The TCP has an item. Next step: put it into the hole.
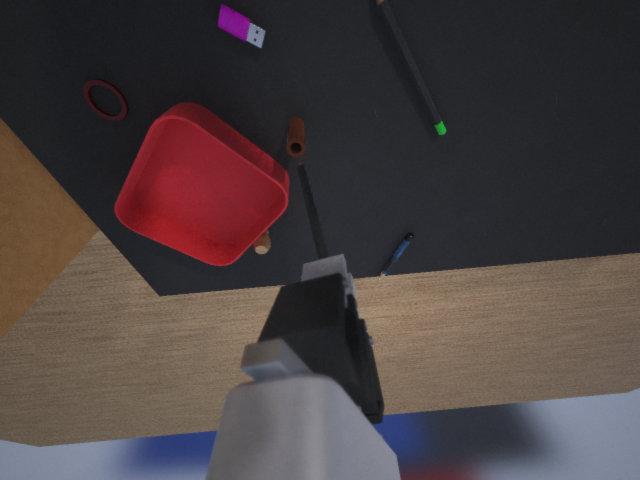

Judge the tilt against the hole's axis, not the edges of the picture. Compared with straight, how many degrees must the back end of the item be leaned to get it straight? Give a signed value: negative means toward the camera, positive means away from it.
-5.7°
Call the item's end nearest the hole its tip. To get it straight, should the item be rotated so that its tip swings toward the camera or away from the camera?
Away from the camera
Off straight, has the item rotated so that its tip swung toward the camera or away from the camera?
Toward the camera
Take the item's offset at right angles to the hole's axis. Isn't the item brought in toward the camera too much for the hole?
No
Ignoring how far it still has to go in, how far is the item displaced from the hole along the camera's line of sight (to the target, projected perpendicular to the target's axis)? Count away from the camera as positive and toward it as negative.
+11 mm
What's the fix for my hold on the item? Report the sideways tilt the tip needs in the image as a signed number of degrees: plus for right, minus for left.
7.7°
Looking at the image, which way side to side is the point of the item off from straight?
Left
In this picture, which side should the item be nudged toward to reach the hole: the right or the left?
It should be nudged toward the left.
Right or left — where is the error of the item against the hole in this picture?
Right
